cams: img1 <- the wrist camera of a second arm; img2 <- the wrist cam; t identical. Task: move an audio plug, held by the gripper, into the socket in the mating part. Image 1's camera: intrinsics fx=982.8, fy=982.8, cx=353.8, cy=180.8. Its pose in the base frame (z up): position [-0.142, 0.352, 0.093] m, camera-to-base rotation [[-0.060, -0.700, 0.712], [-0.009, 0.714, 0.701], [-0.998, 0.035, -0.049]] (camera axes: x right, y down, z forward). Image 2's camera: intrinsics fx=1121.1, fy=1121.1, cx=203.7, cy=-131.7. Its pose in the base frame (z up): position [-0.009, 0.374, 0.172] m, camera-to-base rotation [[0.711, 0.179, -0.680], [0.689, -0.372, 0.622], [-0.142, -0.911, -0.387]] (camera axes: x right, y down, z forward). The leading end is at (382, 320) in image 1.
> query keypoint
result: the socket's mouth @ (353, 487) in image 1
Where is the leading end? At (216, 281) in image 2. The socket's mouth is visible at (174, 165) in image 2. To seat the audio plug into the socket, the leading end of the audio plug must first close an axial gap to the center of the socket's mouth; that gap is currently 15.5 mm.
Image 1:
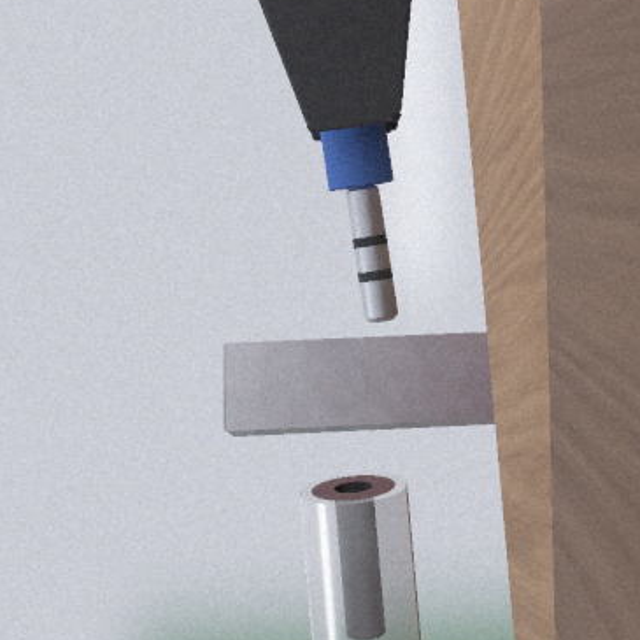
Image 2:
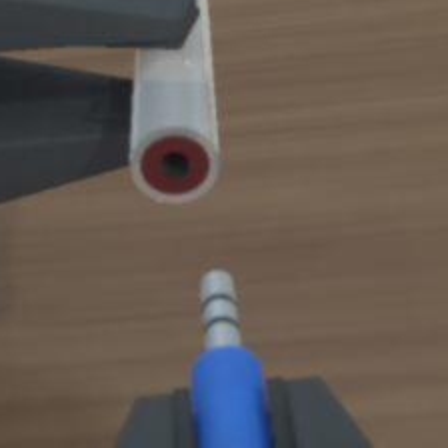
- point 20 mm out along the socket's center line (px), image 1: (335, 283)
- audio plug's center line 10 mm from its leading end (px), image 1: (367, 224)
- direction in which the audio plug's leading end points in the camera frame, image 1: [0.15, 0.99, -0.06]
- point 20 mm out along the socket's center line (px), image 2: (176, 281)
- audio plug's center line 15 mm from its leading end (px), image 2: (227, 383)
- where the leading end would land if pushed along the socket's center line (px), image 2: (211, 192)
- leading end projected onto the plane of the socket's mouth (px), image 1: (395, 473)

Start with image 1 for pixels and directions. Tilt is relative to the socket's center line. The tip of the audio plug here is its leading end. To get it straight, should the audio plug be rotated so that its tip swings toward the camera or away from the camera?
Away from the camera

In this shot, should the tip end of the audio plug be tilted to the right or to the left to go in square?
It should be tilted to the left.

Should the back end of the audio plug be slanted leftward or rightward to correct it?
It should be slanted rightward.

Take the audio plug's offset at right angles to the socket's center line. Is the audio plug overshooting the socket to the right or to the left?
right

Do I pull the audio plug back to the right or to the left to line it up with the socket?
left

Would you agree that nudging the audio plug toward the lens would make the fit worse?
No

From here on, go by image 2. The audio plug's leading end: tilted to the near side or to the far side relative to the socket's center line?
far side

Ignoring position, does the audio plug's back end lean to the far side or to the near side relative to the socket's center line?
near side
